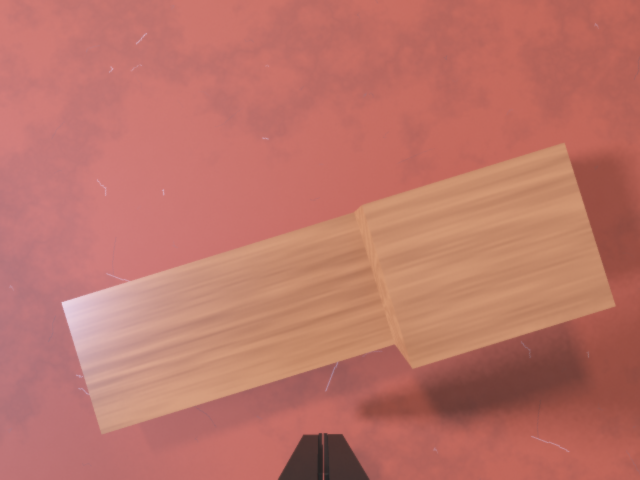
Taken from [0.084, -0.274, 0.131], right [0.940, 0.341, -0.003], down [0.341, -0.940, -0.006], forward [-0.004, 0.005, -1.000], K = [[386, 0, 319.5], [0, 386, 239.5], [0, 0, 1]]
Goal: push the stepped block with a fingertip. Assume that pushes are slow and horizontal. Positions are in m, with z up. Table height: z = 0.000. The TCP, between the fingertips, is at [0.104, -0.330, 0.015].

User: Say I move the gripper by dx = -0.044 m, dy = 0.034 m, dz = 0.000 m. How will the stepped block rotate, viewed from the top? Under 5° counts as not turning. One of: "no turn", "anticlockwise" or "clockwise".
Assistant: clockwise

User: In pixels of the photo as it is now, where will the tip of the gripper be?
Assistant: [222, 285]

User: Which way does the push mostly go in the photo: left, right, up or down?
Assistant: up

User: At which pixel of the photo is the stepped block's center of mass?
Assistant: [353, 283]
